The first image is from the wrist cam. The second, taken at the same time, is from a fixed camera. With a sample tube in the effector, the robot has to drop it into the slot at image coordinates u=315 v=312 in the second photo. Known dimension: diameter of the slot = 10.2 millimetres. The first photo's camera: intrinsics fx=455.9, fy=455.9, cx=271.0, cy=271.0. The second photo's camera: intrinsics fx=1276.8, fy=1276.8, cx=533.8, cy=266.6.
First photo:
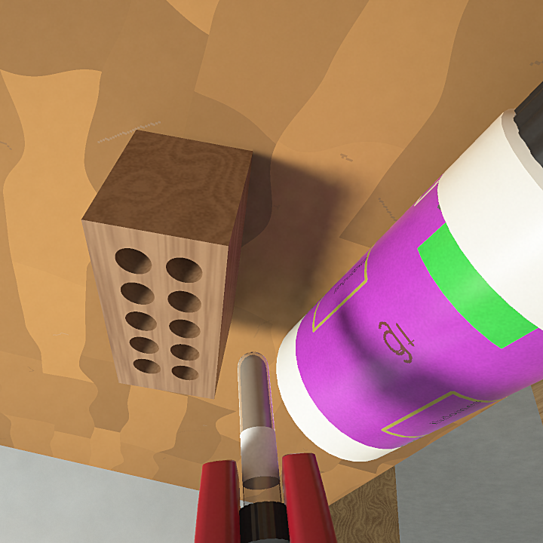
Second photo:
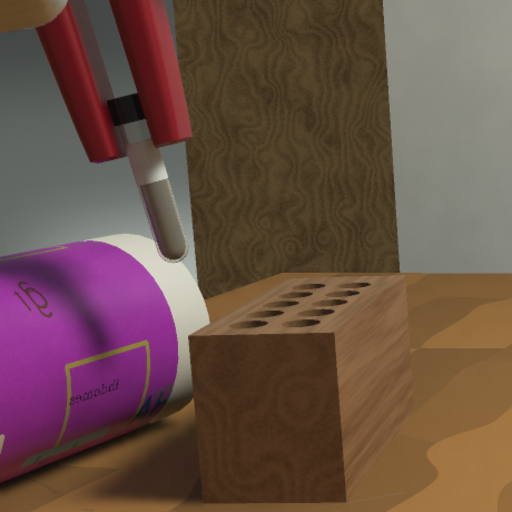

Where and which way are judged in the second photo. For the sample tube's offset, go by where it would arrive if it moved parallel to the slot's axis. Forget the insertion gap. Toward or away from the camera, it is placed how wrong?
Too far away from the camera
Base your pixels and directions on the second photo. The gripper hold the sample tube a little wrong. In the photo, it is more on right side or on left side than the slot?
Left side
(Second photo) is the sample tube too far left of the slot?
yes
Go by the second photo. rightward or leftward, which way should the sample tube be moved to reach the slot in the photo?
rightward
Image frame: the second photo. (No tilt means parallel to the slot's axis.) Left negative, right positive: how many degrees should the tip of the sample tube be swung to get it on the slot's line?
-12°
